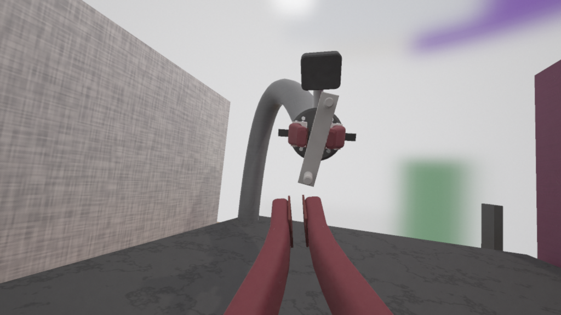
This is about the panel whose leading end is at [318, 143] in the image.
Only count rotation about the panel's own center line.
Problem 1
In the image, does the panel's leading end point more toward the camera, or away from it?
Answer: Toward
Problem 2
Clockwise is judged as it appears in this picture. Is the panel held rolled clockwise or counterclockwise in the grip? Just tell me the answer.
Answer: Clockwise
